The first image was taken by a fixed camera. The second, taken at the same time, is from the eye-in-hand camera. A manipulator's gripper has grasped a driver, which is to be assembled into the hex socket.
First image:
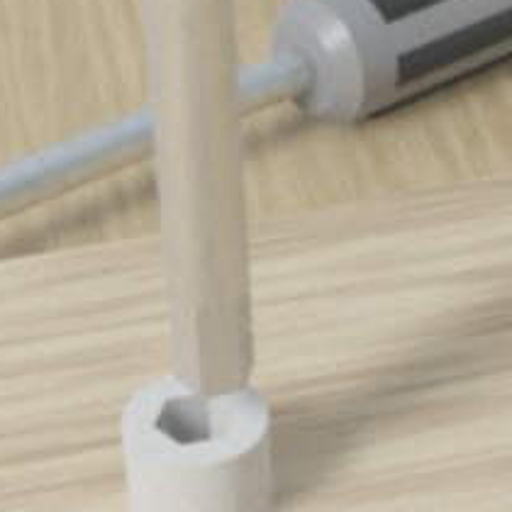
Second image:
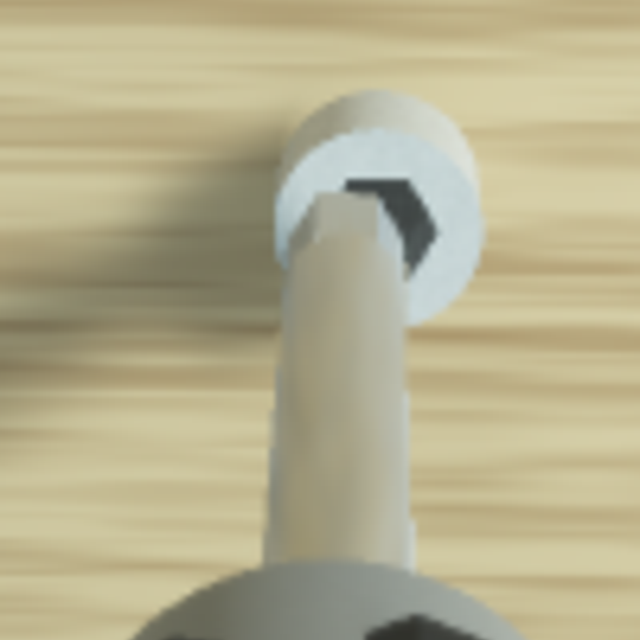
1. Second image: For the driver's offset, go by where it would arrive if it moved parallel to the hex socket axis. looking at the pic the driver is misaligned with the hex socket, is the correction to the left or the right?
to the right

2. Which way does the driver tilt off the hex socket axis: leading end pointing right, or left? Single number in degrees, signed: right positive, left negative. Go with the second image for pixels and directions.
0

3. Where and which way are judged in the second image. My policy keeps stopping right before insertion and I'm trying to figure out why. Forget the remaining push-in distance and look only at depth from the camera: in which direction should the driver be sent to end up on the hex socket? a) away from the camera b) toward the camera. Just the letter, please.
a

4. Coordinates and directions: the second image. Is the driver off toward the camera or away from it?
toward

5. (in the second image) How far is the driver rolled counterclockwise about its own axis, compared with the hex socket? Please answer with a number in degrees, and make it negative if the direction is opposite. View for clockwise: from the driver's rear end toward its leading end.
-1
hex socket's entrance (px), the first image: (194, 418)
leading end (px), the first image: (215, 377)
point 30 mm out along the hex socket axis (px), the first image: (172, 132)
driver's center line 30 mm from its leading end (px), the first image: (194, 83)
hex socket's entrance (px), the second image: (378, 230)
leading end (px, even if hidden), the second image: (345, 240)
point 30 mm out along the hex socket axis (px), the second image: (378, 392)
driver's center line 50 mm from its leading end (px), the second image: (337, 551)
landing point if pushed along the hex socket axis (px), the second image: (346, 217)
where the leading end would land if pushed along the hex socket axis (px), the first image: (218, 419)
